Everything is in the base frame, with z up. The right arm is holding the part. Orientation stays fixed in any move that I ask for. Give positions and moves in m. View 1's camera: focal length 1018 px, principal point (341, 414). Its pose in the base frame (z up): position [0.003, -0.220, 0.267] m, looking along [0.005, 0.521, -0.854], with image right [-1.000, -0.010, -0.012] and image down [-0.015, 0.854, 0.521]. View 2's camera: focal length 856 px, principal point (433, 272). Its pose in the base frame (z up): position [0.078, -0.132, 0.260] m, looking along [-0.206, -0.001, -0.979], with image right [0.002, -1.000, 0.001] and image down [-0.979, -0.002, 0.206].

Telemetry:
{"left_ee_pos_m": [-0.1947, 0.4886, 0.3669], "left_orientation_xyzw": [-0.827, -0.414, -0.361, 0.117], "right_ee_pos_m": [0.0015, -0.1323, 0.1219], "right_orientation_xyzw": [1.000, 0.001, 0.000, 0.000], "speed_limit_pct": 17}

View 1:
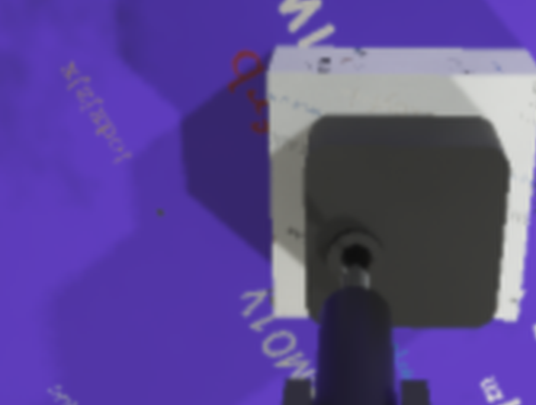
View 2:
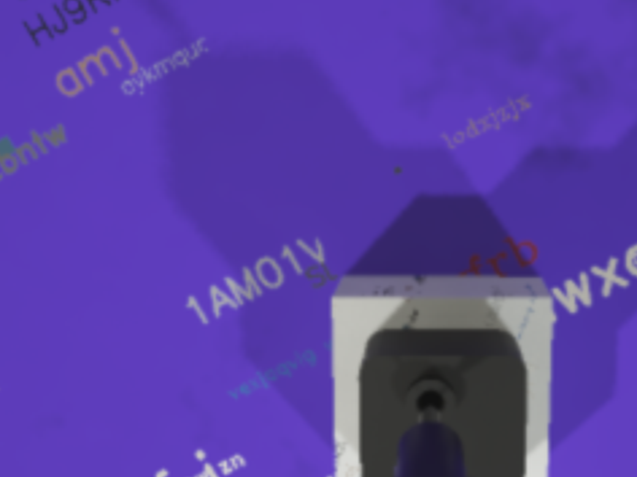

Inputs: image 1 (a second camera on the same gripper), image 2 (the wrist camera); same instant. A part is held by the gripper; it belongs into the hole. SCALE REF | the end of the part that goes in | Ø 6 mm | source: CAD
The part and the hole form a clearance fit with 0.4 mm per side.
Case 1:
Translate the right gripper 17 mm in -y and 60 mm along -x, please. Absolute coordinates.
[-0.0585, -0.1493, 0.1219]
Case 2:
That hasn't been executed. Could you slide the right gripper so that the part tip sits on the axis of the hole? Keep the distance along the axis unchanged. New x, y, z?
[0.0015, -0.1323, 0.1219]
